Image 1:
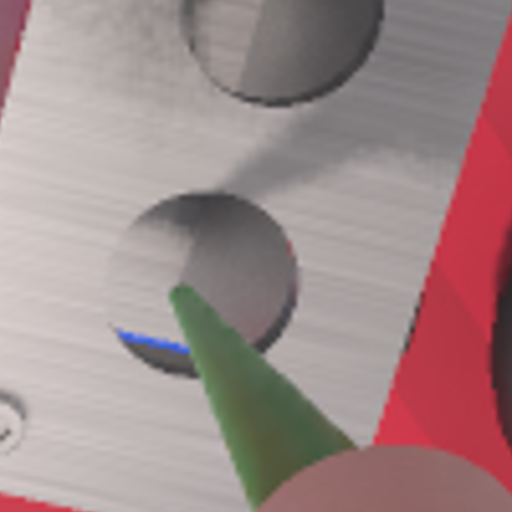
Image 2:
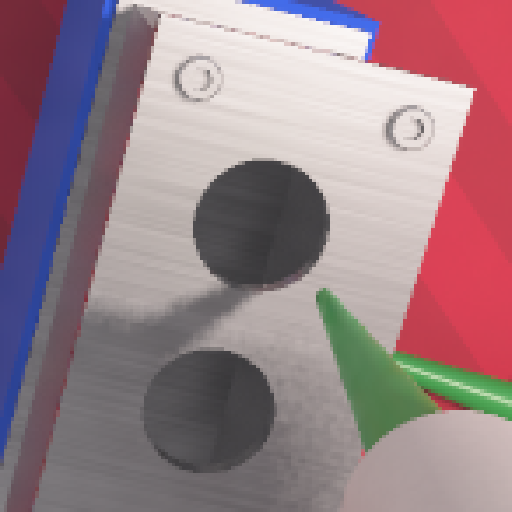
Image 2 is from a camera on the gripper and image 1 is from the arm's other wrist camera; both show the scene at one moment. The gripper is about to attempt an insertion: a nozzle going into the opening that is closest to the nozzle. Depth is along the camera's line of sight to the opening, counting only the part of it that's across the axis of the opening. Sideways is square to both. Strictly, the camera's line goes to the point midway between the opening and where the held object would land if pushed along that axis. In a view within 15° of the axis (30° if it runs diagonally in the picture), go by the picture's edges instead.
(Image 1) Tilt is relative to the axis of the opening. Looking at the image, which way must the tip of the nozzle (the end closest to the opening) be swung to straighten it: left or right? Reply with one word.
right
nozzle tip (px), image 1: [181, 296]
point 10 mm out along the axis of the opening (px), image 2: [276, 249]
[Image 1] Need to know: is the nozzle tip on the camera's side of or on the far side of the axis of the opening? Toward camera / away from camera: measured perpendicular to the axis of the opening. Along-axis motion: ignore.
camera's side
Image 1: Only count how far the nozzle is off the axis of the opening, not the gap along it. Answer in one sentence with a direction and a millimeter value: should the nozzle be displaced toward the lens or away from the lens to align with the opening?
It should be displaced 5 mm away from the lens.
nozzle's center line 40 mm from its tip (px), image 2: [418, 456]
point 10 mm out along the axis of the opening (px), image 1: [227, 329]
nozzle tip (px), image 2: [323, 296]
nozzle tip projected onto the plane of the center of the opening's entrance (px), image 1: [148, 237]
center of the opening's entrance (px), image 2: [261, 226]
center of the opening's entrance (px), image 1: [201, 285]
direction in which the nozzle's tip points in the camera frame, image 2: [0.01, -0.27, 0.96]
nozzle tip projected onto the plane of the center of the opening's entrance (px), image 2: [298, 260]
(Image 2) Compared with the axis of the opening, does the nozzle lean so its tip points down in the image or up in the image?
up
